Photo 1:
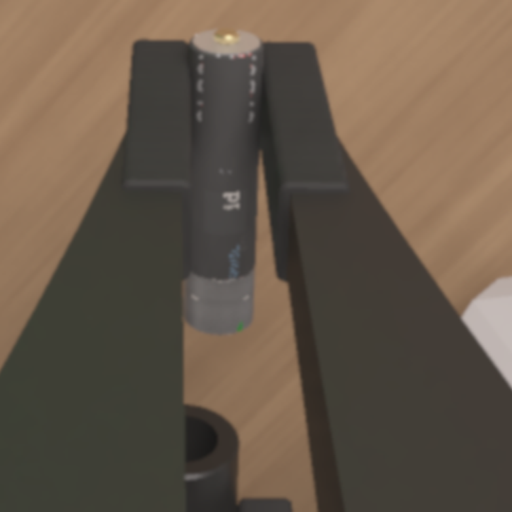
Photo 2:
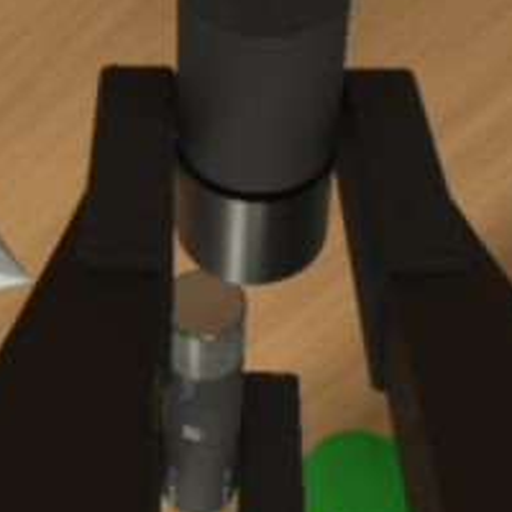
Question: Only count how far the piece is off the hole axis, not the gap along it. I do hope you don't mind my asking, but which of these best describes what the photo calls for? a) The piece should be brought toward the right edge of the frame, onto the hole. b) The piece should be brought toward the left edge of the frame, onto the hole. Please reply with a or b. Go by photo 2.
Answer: a
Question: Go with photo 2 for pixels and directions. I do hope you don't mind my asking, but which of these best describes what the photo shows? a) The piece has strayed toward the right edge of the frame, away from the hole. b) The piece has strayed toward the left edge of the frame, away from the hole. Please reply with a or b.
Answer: b
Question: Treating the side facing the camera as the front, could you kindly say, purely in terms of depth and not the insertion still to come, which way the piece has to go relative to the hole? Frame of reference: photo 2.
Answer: Toward the front
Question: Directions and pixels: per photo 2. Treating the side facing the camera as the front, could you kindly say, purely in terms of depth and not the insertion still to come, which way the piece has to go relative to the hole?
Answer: Toward the front
